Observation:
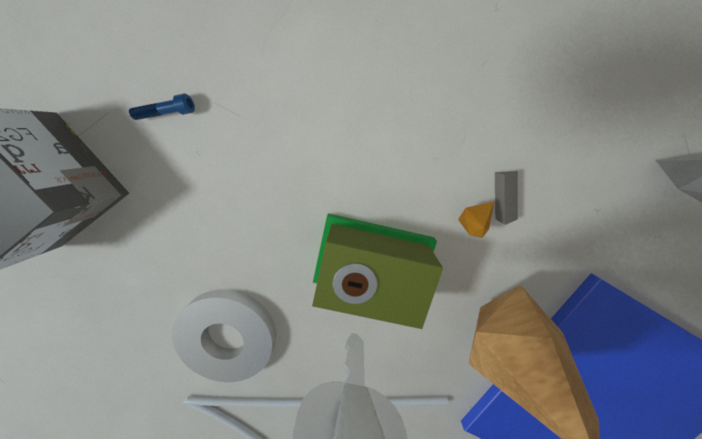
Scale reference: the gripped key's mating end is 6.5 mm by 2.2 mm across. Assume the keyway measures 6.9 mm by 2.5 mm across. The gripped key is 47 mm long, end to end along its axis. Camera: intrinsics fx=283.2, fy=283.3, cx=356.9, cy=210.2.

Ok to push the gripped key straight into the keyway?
Yes. It's lined up and straight, so slide it straight in.
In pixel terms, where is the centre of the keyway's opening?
(355, 284)
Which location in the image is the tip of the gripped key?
(353, 336)
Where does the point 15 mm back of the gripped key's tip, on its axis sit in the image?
(352, 371)
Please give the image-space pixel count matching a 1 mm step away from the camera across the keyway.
1.9
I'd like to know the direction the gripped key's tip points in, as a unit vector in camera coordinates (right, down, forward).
[0.01, -0.26, 0.97]
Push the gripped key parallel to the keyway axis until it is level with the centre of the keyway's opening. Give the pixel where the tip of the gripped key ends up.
(355, 284)
